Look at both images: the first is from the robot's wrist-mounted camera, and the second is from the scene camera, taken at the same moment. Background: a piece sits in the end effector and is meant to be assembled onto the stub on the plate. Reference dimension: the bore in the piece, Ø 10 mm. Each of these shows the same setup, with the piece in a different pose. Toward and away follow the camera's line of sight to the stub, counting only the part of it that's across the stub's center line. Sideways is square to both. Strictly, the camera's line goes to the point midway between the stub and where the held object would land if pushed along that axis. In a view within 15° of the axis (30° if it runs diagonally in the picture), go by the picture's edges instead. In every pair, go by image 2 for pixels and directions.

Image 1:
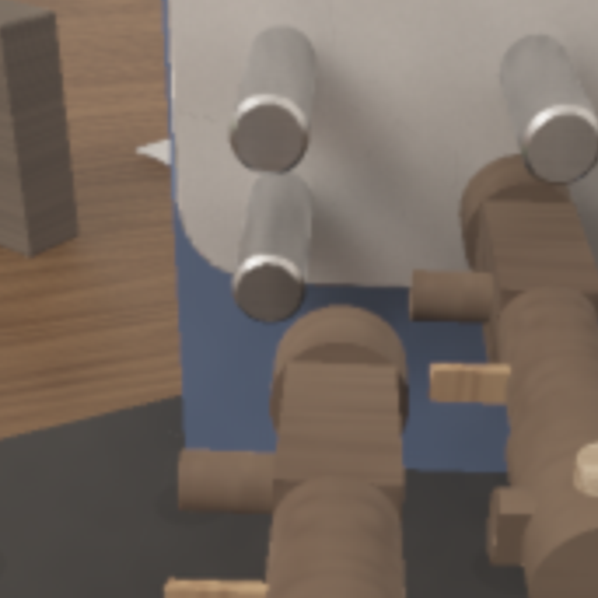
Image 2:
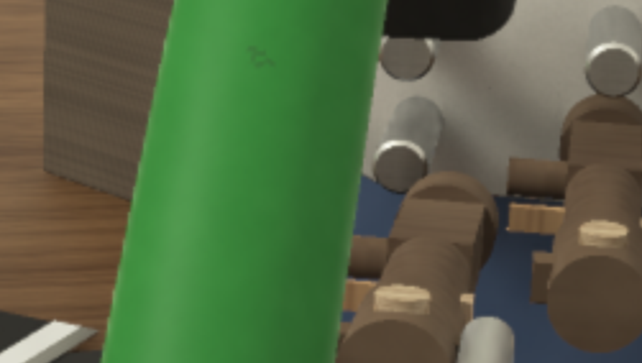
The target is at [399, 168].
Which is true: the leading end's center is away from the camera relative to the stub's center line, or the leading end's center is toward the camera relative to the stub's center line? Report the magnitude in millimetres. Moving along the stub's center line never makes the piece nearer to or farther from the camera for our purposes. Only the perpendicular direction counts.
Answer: away, 2.6 mm
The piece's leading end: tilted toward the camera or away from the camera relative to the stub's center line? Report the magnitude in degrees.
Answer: away, 5°

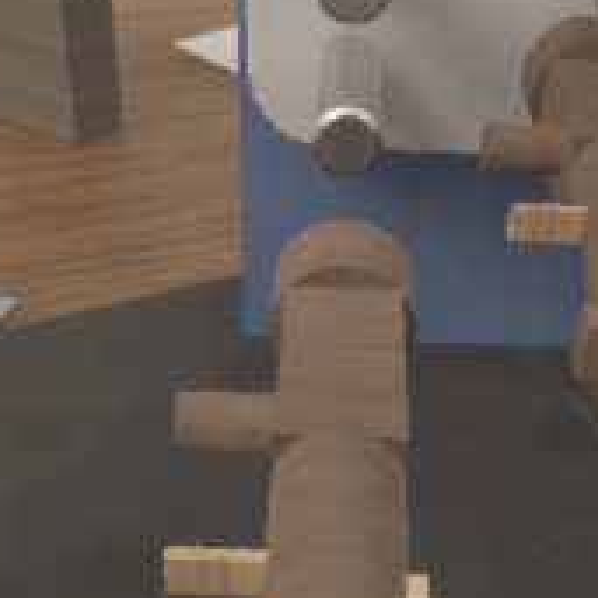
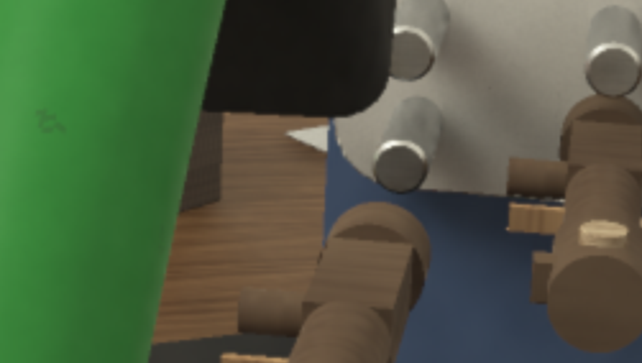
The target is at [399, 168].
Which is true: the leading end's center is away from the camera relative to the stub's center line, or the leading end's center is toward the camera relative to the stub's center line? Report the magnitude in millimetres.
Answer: away, 4.6 mm
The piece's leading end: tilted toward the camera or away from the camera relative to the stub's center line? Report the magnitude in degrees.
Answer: 0°
